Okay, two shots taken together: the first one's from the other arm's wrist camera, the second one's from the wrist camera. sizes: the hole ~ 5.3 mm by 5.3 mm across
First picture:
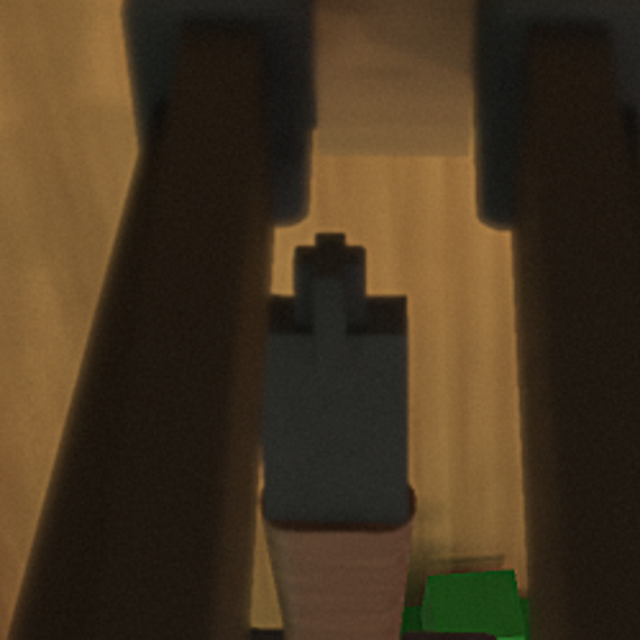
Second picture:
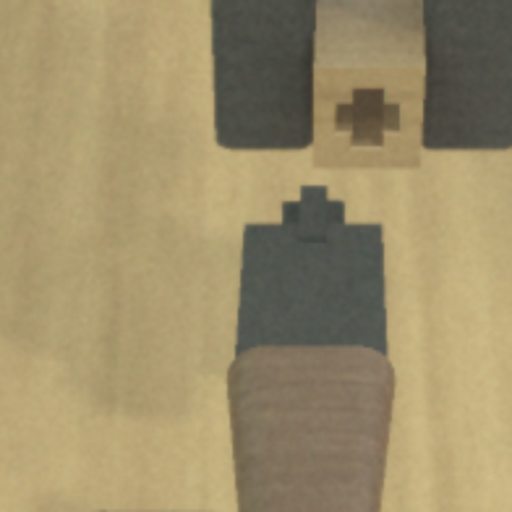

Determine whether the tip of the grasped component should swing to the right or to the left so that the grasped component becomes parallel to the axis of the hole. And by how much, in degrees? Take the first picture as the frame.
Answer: Right, 0.7°
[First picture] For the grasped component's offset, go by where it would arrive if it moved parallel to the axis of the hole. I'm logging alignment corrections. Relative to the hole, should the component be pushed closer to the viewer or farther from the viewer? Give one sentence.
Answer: It should be pushed closer to the viewer.
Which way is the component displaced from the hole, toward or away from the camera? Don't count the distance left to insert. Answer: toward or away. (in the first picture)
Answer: away
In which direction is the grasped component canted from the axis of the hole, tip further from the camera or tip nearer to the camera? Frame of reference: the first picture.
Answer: Further
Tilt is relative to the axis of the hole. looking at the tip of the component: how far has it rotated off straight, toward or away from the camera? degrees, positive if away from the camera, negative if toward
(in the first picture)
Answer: +2.5°
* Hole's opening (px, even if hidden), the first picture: (393, 106)
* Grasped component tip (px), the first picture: (329, 255)
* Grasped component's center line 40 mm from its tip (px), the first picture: (342, 632)
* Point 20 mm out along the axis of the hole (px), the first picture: (391, 326)
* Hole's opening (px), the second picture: (367, 118)
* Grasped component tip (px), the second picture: (313, 211)
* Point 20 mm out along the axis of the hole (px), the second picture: (367, 245)
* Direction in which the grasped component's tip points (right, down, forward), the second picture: [0.06, -0.66, 0.74]
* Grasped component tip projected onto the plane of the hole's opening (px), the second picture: (316, 125)
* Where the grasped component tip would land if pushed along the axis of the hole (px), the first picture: (326, 98)
